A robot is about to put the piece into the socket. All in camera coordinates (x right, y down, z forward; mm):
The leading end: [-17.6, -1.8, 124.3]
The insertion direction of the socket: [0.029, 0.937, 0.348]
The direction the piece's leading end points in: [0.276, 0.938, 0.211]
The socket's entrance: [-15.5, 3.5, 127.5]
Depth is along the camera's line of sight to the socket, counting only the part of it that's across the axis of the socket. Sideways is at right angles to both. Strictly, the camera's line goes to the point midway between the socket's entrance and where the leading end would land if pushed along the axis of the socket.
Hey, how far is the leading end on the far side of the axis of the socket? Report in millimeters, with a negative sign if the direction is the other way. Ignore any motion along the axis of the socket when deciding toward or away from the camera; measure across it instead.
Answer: -0.9
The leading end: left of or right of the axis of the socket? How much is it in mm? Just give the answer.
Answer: left, 2.0 mm
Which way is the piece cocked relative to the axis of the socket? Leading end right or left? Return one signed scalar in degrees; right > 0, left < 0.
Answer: 13
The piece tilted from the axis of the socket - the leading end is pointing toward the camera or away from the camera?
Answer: toward
